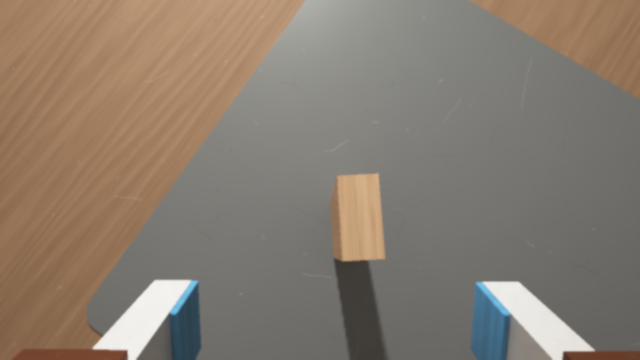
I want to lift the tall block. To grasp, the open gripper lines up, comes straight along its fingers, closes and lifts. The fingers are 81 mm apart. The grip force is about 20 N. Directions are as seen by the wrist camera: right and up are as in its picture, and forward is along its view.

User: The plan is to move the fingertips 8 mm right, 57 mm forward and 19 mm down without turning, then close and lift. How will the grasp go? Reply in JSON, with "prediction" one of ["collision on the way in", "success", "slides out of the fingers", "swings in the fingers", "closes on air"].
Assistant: {"prediction": "closes on air"}
